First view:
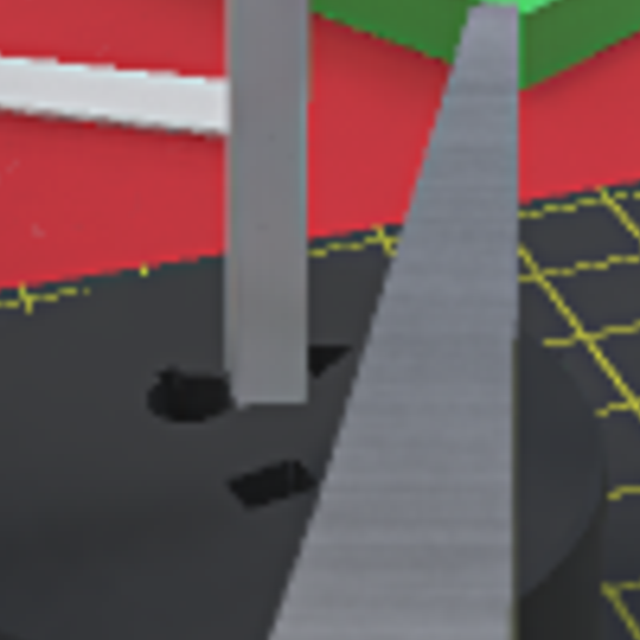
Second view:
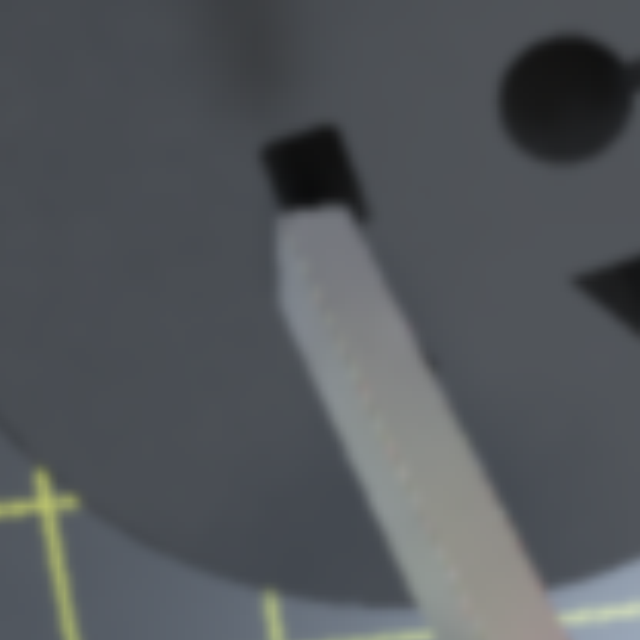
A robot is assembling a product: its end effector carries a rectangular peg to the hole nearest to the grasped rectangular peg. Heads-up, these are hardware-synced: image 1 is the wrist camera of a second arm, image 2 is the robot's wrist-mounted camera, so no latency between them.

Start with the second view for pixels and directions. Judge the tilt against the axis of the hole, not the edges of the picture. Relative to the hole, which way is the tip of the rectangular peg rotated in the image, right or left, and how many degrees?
Left, 11 degrees
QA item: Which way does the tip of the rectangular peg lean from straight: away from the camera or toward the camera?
The tip leans 6° toward the camera.
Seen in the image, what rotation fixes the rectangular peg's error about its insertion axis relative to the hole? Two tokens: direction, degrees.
anticlockwise 18
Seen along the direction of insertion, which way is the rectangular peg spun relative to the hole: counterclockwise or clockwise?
It's spun clockwise.
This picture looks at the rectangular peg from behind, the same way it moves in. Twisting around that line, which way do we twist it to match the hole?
Counterclockwise.
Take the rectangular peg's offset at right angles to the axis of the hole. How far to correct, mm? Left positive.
-0.8 mm
